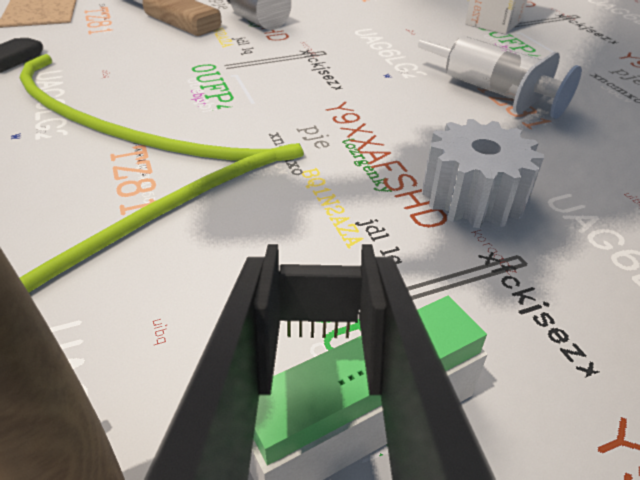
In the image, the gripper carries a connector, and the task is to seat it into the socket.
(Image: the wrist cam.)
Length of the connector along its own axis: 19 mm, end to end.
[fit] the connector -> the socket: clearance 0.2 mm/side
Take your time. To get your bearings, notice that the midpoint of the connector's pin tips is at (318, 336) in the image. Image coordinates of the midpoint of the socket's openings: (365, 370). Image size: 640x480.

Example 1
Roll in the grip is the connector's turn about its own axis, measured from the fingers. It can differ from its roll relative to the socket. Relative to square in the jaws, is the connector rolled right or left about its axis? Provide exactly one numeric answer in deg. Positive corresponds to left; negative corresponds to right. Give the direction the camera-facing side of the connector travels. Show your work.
Across its leading end, its midline runs from (287, 335) to (348, 337)
Square in the fingers, that would run from (287, 335) to (348, 337)
So it's rolled about 0°
=> 0
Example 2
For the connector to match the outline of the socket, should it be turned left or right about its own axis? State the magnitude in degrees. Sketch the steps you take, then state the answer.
Across its leading end, its midline runs from (287, 335) to (348, 337)
Matched to the socket, that would run from (290, 347) to (344, 326)
So it's rolled about 30° left
=> right, 30°
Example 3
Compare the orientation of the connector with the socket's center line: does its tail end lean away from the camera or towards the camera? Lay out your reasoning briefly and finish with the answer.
If it were straight, the connector would be seen about 38° from end-on
It's seen about 43° from end-on
Its tail end leans 43 - 38 = 5° away from the camera, so its leading end points towards the camera
=> away
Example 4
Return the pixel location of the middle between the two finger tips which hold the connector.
(320, 282)
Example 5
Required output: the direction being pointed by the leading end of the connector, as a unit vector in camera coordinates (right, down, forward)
[-0.03, 0.80, 0.60]
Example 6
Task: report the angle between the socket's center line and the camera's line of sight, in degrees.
35°
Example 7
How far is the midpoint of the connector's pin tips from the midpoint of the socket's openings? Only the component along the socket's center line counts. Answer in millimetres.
10.6 mm
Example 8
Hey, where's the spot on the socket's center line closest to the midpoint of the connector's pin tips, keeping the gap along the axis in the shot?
(368, 342)
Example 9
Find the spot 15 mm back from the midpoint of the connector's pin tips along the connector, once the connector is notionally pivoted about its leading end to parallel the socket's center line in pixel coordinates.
(319, 289)
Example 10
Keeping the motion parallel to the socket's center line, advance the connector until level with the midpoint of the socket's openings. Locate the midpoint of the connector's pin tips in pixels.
(317, 365)
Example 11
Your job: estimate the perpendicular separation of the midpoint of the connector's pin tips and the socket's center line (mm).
11.1 mm
